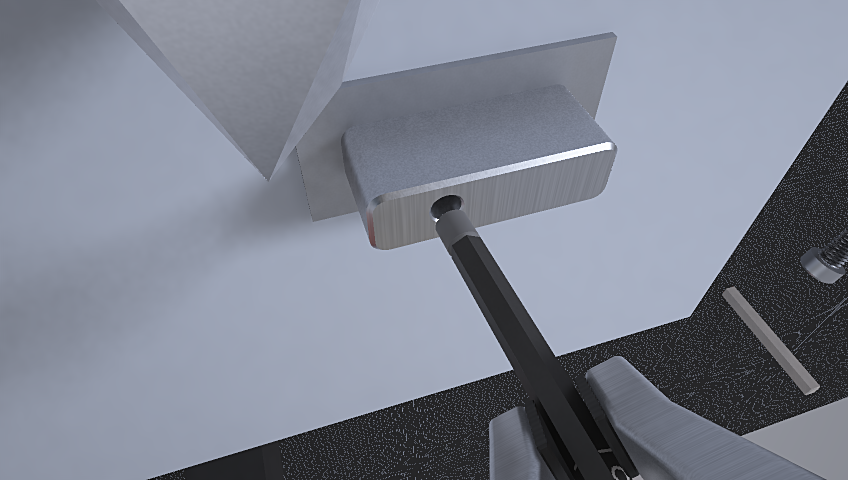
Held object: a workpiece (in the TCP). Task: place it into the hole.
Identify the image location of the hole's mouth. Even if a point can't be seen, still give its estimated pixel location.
(446, 208)

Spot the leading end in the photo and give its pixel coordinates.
(449, 220)

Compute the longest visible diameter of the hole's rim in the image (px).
33 px

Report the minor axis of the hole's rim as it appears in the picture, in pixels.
21 px

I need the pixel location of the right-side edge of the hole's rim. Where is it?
(461, 201)

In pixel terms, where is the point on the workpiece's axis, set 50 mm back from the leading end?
(537, 368)

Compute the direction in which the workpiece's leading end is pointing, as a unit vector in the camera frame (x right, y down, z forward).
[-0.35, -0.66, 0.66]

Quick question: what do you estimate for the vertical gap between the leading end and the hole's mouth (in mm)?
14 mm

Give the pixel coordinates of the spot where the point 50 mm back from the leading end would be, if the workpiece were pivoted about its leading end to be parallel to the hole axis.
(527, 377)

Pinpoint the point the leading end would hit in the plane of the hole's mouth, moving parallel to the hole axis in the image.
(433, 186)

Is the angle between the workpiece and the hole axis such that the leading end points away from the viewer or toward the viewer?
away

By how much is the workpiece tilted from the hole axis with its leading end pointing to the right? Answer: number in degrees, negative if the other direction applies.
-3

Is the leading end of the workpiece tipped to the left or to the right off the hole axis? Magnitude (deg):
left, 3°

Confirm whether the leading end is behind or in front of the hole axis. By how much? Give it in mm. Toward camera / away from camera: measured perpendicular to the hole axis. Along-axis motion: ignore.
in front, 12 mm

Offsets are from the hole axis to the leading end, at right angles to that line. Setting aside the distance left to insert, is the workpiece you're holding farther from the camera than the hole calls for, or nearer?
Nearer
